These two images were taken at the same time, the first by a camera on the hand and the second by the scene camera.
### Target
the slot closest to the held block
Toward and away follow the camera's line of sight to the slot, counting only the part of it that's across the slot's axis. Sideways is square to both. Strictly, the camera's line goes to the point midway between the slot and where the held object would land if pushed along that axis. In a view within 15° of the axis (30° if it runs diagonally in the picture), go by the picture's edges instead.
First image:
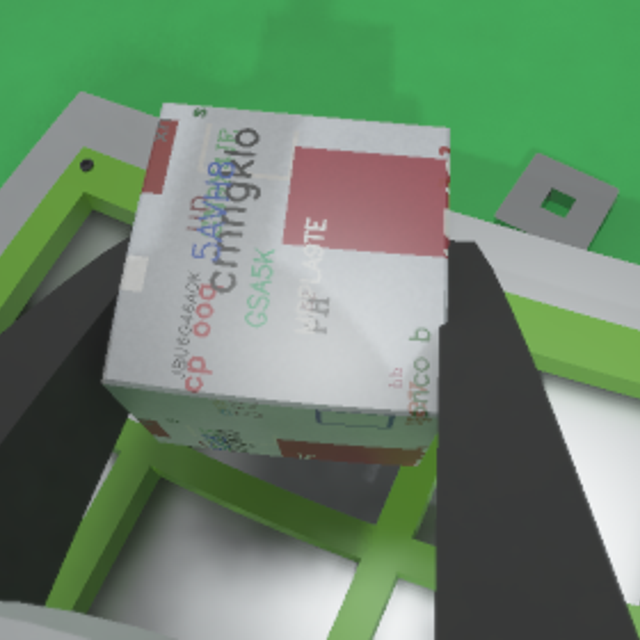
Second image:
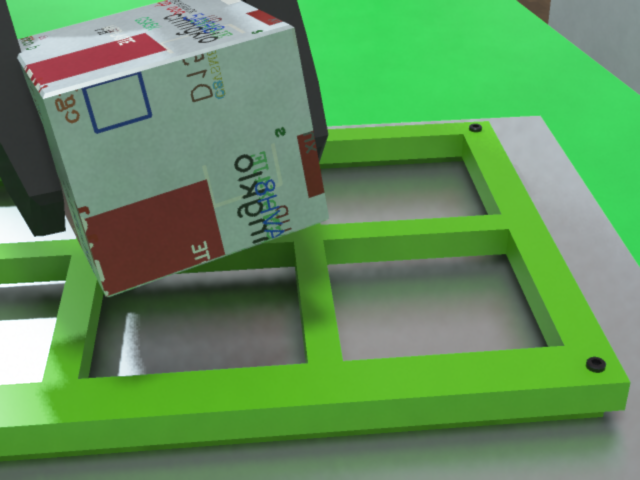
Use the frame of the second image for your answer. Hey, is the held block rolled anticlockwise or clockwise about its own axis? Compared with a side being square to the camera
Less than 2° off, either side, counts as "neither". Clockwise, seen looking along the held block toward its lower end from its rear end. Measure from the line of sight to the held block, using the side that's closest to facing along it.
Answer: Anticlockwise
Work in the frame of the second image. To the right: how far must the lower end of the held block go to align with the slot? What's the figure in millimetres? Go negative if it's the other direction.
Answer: -0.2
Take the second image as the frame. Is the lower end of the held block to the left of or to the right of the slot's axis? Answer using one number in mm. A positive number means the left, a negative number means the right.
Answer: -0.2
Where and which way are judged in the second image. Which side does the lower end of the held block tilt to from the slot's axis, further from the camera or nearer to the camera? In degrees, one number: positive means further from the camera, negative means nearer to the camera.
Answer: -6
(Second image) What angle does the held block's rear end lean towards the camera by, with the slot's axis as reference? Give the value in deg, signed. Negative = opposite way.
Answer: -6
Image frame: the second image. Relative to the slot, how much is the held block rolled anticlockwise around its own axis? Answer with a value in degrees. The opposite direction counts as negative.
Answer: 19
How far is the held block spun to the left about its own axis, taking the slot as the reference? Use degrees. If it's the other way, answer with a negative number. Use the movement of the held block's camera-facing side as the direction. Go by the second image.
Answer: -19
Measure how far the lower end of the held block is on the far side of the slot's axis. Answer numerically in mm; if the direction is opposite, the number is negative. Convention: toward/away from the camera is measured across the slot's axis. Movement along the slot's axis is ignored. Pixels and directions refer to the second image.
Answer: 0.1
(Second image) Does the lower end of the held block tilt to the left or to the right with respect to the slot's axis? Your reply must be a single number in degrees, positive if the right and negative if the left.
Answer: 8
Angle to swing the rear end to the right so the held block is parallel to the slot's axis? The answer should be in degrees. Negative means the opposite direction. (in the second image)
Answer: 8
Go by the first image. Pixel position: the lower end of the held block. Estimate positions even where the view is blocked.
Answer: [297, 337]
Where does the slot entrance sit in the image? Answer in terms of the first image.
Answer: [313, 384]
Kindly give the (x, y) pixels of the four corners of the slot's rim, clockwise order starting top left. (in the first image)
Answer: [264, 262], [457, 329], [375, 525], [166, 436]
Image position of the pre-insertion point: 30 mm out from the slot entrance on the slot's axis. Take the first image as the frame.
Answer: [294, 320]
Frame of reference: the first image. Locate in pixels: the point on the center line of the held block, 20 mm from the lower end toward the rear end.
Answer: [293, 299]
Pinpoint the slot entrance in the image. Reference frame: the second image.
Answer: [196, 303]
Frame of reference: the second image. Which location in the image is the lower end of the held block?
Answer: [188, 217]
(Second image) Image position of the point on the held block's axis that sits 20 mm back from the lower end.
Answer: [166, 131]
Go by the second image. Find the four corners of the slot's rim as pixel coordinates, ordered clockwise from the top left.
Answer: [102, 253], [293, 241], [308, 363], [77, 379]
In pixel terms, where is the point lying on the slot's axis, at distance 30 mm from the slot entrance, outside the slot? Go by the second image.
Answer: [184, 189]
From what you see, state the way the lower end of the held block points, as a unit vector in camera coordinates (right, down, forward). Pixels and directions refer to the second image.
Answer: [0.16, 0.87, 0.46]
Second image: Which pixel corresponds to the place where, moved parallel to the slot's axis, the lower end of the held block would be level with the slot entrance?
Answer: [197, 303]
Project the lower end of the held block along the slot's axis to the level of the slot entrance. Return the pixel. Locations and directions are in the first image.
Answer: [312, 385]
